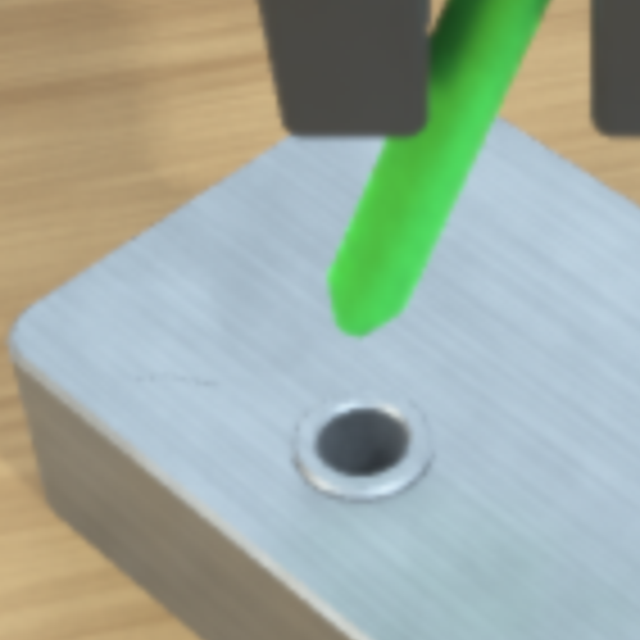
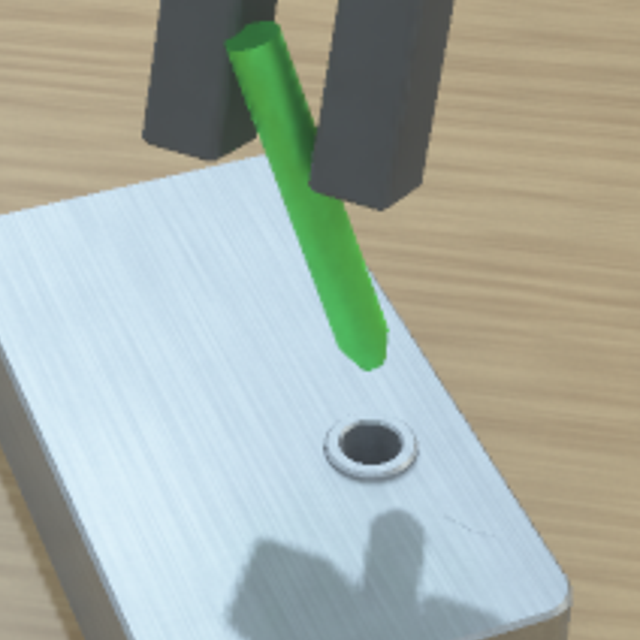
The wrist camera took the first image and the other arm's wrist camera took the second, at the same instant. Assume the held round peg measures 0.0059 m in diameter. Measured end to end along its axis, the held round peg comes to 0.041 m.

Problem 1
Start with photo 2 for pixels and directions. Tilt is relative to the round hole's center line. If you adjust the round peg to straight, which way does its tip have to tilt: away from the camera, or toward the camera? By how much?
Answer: Away from the camera, 7.8 degrees
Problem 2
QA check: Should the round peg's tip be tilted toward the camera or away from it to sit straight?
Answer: The tip should be tilted 7.8° away from the camera.
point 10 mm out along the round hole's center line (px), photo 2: (373, 375)
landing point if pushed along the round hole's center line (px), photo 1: (362, 434)
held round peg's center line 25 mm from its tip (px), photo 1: (470, 60)
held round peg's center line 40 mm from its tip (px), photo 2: (256, 47)
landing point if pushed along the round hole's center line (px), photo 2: (369, 444)
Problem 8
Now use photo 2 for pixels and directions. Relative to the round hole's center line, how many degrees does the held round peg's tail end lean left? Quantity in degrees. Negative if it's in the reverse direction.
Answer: 18.4
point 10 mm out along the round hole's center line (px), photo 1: (355, 346)
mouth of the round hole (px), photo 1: (362, 438)
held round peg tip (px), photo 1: (353, 320)
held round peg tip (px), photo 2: (372, 362)
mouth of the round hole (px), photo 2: (371, 441)
